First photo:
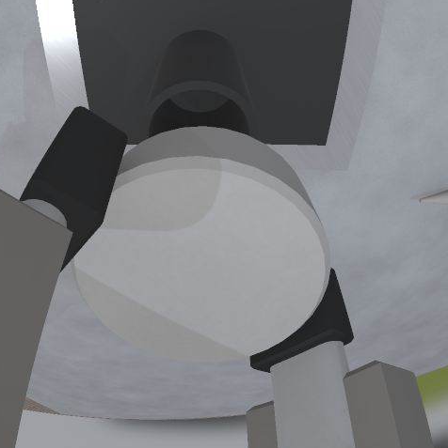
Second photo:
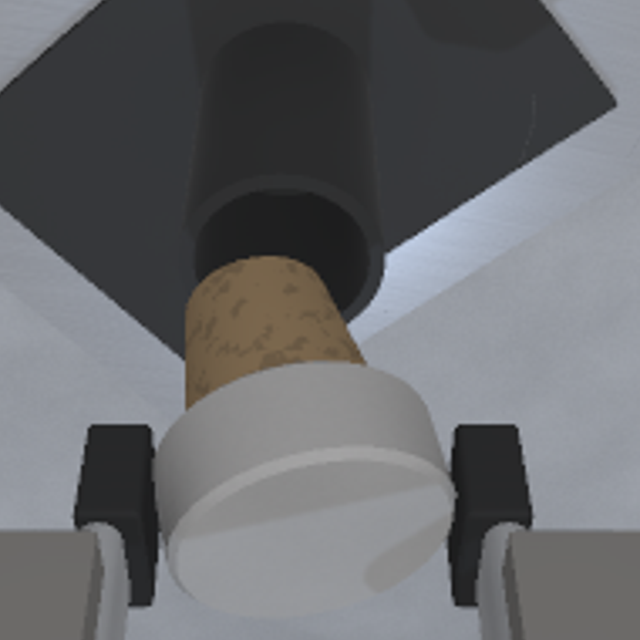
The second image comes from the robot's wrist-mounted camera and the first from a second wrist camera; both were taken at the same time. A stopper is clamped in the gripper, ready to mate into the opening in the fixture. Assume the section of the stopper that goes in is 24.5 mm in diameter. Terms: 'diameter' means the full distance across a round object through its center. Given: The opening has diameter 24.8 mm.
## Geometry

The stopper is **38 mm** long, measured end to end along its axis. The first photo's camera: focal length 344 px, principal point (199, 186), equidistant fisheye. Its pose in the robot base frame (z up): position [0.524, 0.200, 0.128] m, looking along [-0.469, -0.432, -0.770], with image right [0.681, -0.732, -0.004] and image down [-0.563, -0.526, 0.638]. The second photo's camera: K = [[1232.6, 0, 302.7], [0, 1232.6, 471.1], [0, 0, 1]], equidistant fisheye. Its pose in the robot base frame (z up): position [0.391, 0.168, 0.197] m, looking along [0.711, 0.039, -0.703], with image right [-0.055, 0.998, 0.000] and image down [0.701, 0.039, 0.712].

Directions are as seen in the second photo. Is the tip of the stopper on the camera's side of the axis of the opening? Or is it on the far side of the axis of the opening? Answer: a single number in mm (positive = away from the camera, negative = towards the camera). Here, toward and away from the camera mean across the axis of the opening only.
0
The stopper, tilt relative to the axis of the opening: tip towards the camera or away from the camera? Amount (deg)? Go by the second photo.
9° towards
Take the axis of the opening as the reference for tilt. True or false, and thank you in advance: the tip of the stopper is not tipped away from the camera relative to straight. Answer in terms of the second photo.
True
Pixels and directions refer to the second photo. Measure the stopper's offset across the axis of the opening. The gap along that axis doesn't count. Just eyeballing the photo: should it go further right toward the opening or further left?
It should go further right.
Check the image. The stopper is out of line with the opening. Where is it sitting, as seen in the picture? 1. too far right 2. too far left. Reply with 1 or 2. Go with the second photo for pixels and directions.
2
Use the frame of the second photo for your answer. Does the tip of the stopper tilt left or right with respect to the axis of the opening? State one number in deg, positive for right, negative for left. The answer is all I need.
-12
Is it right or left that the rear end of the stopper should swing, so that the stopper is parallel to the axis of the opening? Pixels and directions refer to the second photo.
left
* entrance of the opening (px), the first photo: (199, 136)
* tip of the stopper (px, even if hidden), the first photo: (208, 171)
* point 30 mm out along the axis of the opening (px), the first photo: (198, 225)
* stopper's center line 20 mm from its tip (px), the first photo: (204, 217)
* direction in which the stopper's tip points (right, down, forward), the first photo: [0.06, -0.42, 0.90]
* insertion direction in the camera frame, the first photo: [0.00, -0.64, 0.77]
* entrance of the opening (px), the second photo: (281, 262)
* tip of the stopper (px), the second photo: (256, 308)
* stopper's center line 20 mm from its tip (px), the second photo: (285, 424)
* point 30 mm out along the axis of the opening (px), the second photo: (278, 406)
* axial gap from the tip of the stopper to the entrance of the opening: 11 mm
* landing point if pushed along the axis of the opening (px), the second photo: (258, 259)
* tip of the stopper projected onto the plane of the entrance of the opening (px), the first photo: (207, 144)
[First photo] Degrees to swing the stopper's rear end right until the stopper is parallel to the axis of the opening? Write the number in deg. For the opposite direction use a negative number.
+3
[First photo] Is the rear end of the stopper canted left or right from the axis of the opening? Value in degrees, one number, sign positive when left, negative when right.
+3
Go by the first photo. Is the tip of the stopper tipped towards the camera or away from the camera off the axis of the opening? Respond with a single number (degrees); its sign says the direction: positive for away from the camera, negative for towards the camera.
+14
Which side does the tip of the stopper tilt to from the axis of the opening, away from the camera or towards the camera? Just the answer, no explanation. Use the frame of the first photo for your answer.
away
